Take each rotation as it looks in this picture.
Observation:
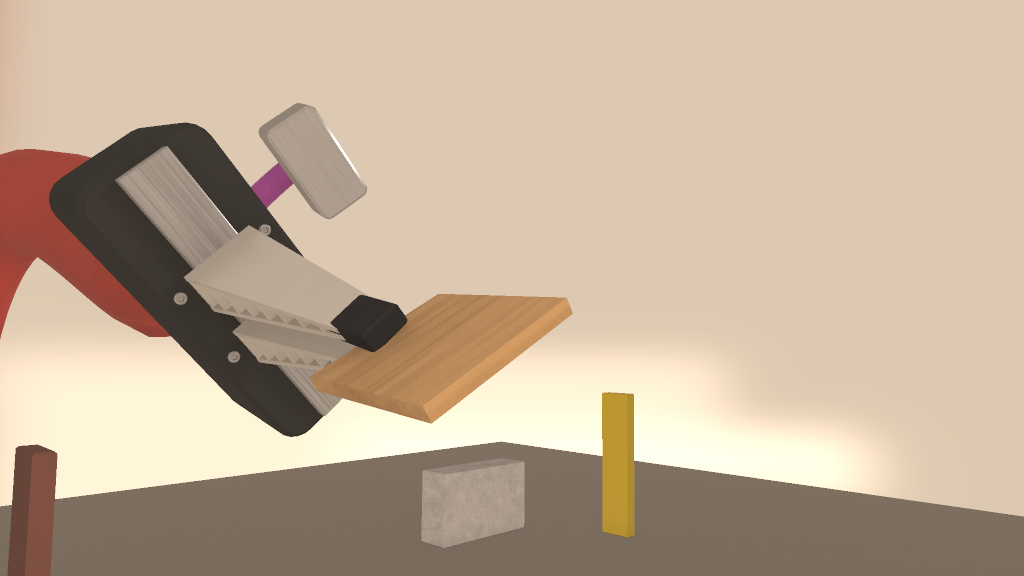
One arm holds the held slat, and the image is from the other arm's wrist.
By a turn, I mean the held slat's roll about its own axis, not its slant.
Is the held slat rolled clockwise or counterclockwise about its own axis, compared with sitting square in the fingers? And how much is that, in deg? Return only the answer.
13° clockwise
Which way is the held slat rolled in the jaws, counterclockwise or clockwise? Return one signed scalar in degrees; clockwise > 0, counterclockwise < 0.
13
